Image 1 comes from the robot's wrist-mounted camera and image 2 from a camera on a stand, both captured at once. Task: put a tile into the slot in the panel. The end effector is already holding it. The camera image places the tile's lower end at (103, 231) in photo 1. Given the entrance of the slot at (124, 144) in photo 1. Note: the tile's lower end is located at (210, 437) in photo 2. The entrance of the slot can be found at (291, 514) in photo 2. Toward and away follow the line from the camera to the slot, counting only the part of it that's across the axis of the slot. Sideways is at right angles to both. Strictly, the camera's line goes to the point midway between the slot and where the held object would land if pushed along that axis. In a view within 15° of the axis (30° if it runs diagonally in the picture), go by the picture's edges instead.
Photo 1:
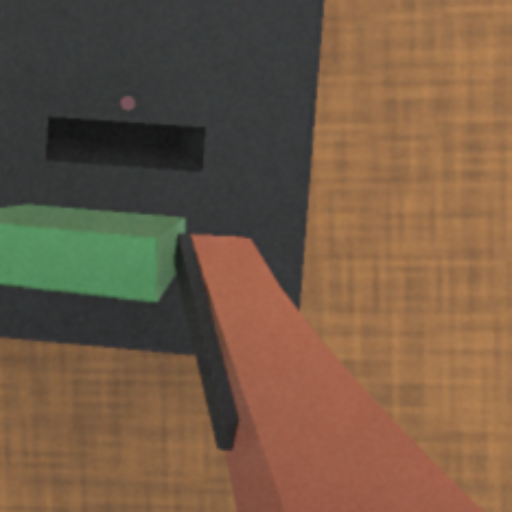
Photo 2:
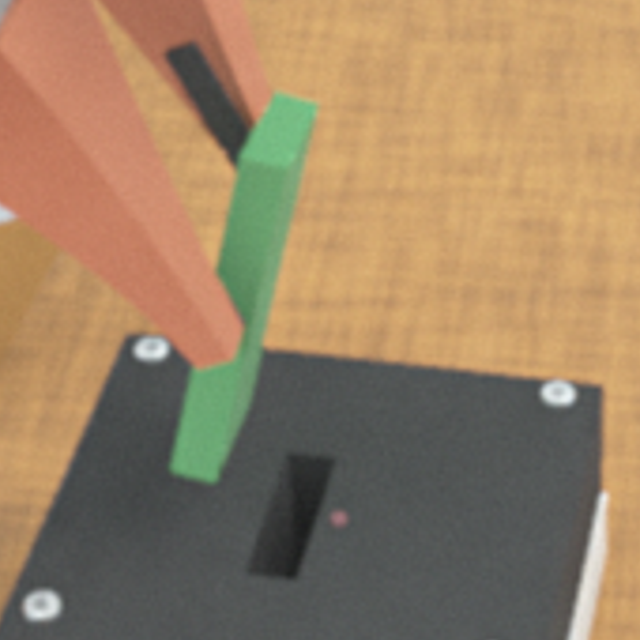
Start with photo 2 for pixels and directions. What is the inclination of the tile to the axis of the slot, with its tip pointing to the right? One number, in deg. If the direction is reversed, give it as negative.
-16.9
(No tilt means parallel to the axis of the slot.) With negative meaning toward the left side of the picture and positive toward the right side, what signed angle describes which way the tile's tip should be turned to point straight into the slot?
+16.9°
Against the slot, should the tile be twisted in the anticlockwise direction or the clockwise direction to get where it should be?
clockwise
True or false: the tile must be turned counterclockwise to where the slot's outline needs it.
False
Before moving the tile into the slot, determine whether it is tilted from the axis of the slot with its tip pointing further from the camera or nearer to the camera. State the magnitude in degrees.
10.9° nearer
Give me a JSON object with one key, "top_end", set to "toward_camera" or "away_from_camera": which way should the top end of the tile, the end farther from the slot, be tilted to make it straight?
{"top_end": "toward_camera"}
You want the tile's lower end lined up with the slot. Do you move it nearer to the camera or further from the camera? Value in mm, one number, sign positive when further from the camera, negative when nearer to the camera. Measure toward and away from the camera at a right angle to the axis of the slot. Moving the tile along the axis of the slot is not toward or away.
-6.6
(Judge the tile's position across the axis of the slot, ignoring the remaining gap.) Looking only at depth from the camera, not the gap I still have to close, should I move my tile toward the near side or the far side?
Toward the near side.
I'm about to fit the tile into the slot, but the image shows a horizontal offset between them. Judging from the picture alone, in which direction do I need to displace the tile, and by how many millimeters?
Right, 9.0 mm.
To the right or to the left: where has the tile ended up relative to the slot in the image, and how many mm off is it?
To the left, 9.0 mm
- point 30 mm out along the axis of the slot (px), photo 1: (162, 201)
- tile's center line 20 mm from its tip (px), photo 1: (78, 241)
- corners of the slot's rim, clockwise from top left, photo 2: (287, 452), (337, 457), (296, 580), (244, 574)
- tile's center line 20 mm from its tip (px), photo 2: (242, 297)
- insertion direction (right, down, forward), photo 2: [-0.02, 0.71, 0.71]
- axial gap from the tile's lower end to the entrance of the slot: 8.4 mm
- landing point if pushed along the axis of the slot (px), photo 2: (216, 486)
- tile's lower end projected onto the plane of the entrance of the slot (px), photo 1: (96, 213)
